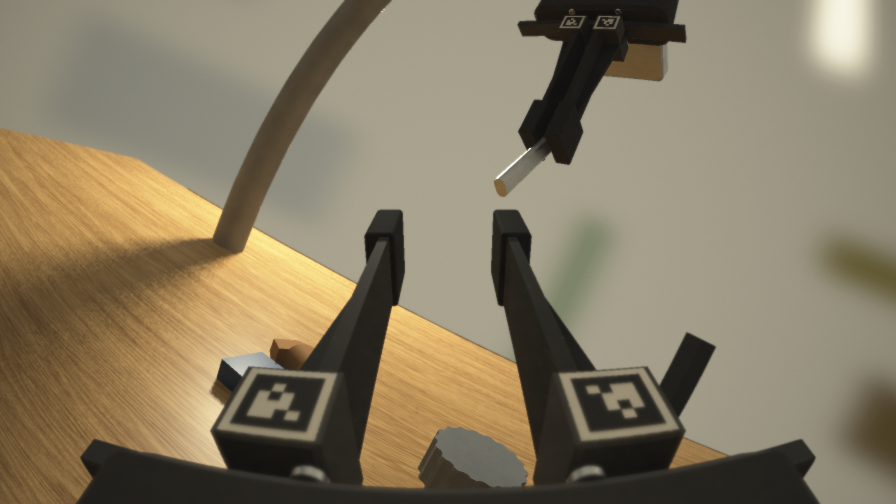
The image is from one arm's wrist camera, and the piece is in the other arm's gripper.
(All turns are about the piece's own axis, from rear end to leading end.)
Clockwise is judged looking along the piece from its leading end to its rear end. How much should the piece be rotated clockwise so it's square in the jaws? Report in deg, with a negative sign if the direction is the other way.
9
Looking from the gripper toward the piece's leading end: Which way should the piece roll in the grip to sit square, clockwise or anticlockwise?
Anticlockwise
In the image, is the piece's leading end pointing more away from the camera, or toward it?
Toward
